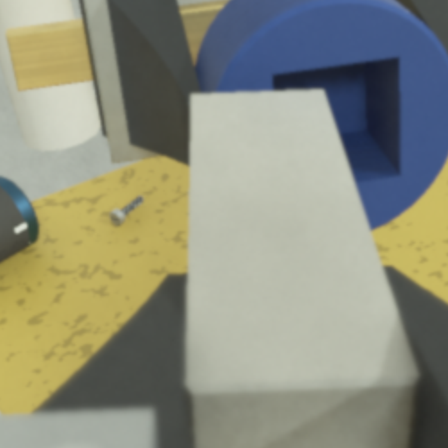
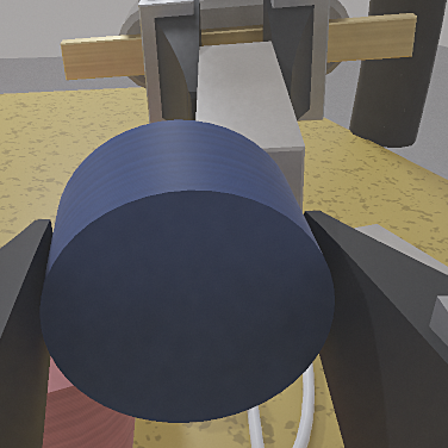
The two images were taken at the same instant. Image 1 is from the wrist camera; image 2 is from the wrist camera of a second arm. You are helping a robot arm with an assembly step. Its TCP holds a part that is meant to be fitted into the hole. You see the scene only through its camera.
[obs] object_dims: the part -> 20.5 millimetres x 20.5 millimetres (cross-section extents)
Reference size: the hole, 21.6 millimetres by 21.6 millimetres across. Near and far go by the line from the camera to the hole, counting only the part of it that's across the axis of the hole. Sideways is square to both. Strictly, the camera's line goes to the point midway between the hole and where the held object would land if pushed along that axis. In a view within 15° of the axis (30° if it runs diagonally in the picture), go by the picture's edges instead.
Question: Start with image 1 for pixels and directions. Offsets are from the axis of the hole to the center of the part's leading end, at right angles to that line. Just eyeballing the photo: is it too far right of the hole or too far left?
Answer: It's too far left.

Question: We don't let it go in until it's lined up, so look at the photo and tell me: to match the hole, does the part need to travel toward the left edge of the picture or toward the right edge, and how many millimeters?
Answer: Toward the right edge, 13.6 mm

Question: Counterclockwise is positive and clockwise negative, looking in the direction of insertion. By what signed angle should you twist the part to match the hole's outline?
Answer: +4°

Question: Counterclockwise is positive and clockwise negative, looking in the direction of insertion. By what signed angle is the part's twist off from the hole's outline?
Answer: -4°

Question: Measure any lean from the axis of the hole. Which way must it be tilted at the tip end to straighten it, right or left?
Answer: left

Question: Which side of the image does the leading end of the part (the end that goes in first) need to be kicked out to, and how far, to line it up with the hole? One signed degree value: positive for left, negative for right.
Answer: 6°

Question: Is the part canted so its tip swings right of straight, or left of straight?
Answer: Right
